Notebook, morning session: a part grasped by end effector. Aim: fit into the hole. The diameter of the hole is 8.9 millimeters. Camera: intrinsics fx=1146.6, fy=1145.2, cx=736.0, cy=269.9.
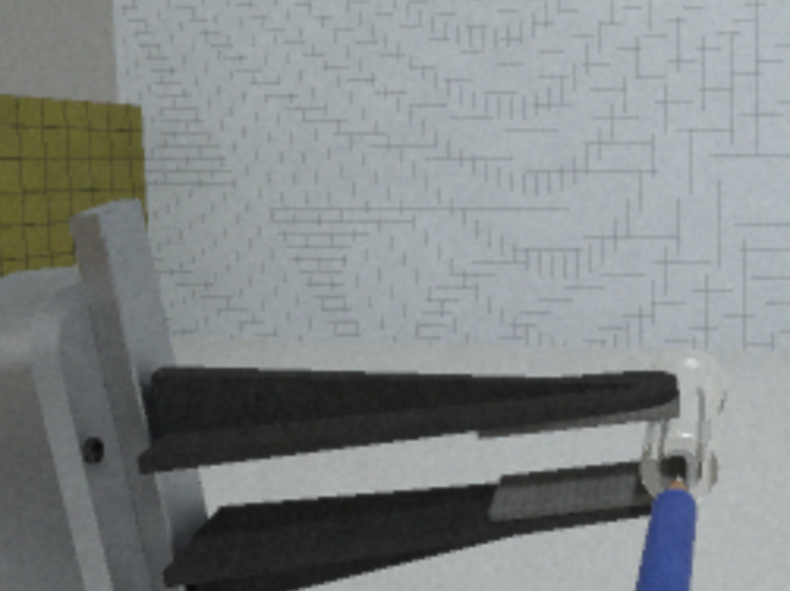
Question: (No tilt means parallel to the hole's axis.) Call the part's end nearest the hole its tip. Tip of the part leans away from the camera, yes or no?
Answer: Yes
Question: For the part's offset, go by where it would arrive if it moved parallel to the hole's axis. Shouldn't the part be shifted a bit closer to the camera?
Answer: Yes
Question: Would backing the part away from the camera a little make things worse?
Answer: Yes
